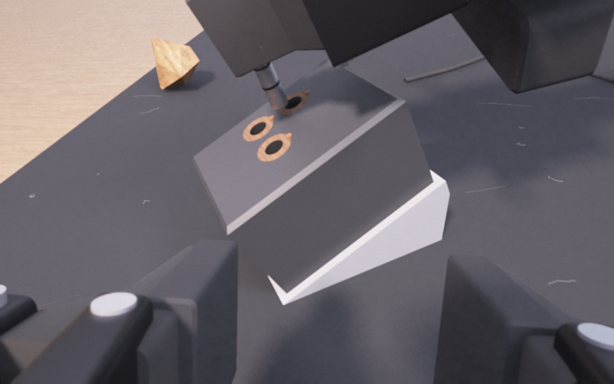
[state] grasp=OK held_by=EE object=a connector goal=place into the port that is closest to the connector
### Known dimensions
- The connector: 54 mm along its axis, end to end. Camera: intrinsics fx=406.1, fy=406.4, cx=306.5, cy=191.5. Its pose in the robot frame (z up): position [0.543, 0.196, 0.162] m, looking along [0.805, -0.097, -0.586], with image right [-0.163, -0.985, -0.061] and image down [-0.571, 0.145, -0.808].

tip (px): (280, 105)
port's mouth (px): (293, 102)
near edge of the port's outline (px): (295, 106)
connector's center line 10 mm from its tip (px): (269, 82)
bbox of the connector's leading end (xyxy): [275, 101, 286, 109]
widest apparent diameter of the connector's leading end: 13 px
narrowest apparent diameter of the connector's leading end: 7 px
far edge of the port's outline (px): (290, 98)
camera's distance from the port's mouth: 14.8 cm
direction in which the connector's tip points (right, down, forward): [0.33, 0.64, 0.69]
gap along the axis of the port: 2.2 mm
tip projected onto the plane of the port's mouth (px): (283, 110)

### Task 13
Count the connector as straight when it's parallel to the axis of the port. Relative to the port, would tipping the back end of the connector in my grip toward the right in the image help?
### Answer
No

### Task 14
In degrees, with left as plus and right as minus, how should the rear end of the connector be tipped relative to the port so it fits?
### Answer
+6°

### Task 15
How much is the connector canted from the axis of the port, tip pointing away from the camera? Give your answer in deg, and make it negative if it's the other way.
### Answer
2

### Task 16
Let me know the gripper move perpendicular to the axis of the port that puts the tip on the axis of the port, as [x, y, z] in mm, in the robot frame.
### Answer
[1.4, -3.7, 1.8]

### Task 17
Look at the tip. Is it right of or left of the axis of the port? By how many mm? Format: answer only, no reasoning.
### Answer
4.3 mm left

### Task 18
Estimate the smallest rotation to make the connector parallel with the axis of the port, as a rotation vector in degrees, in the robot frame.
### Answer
[-6, 1, -1]
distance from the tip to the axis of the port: 4.4 mm
